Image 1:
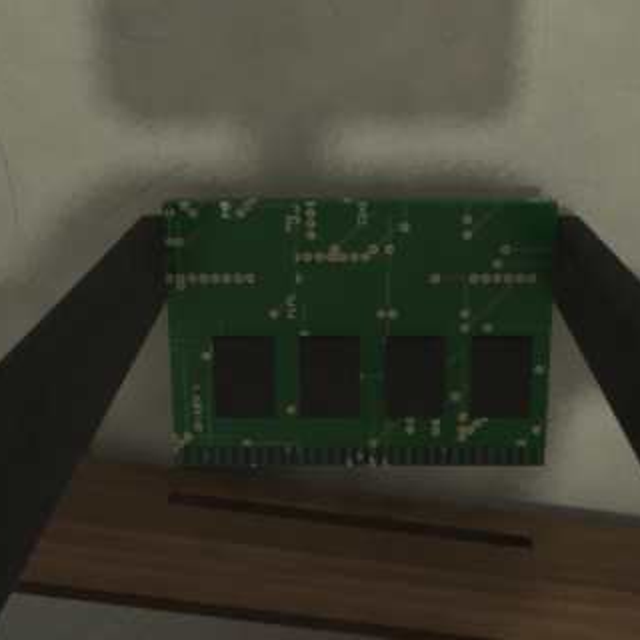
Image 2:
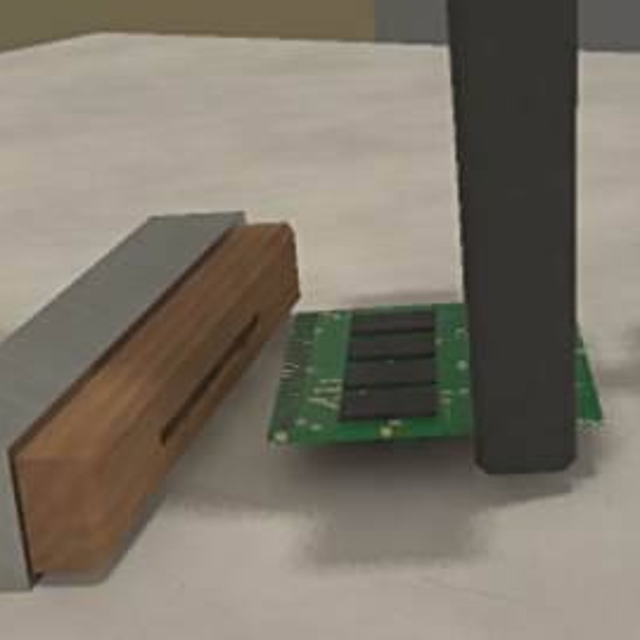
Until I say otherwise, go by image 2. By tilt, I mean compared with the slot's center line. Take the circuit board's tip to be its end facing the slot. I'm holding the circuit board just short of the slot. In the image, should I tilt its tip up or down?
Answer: Up

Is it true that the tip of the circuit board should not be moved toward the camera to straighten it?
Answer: Yes

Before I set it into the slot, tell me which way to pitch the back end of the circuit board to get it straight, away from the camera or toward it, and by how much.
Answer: Toward the camera by 8°

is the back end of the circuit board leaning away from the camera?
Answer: yes
